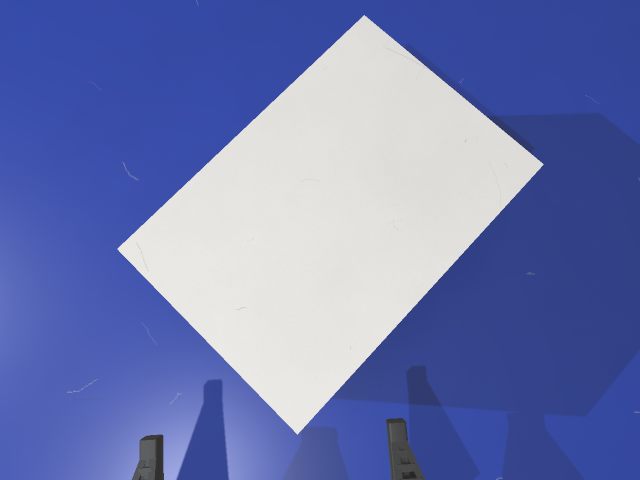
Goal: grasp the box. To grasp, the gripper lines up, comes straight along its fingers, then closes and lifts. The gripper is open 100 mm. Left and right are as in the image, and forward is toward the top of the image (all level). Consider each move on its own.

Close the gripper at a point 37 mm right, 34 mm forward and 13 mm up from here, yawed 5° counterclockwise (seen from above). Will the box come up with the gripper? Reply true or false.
false

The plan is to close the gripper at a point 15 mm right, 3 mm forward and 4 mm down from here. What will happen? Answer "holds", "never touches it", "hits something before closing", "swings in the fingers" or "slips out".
never touches it

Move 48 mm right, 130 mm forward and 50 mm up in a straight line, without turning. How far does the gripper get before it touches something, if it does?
About 60 mm

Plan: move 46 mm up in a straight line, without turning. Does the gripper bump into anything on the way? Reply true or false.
false

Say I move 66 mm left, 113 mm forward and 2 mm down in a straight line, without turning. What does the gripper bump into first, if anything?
The box
